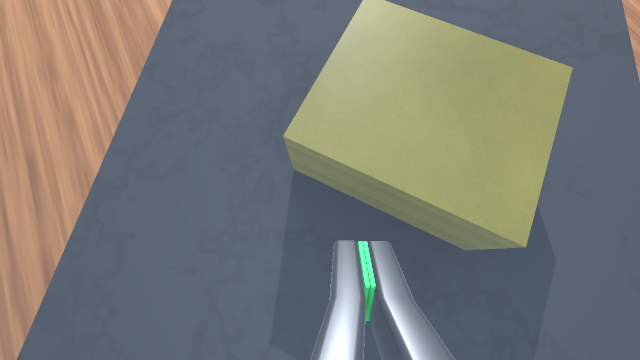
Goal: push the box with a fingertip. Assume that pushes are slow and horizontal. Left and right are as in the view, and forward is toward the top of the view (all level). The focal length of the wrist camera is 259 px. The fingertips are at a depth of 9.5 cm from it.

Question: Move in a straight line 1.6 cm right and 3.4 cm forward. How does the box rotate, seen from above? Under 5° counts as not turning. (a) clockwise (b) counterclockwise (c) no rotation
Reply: c

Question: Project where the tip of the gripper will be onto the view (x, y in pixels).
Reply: (395, 171)
